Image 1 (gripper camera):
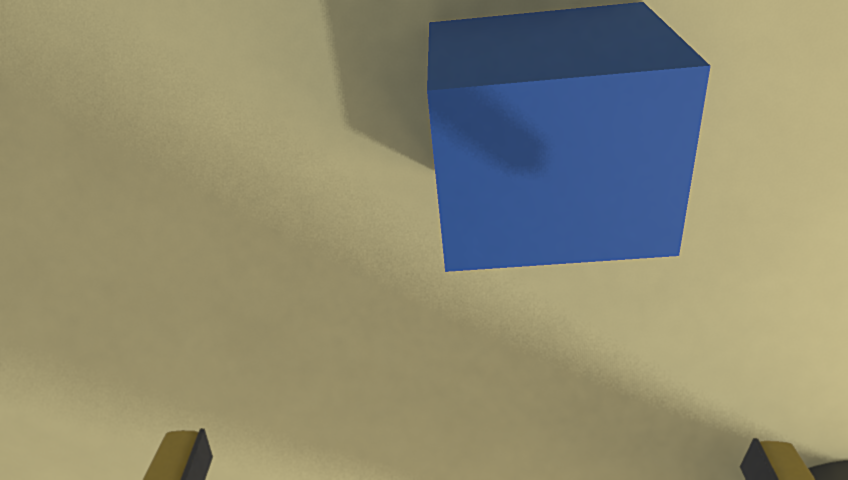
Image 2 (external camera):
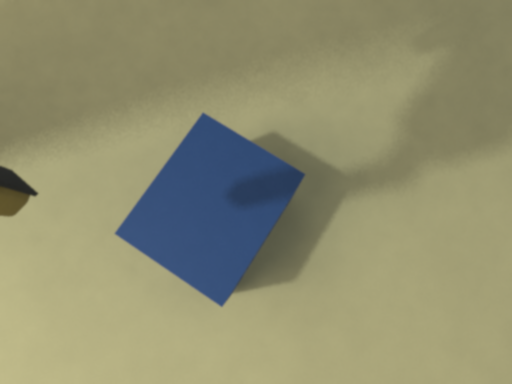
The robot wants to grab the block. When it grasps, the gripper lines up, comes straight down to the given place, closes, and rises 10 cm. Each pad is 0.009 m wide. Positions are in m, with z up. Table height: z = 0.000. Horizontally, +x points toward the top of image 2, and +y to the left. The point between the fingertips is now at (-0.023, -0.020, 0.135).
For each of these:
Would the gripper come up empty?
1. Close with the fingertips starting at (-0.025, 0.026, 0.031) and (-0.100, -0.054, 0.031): No.
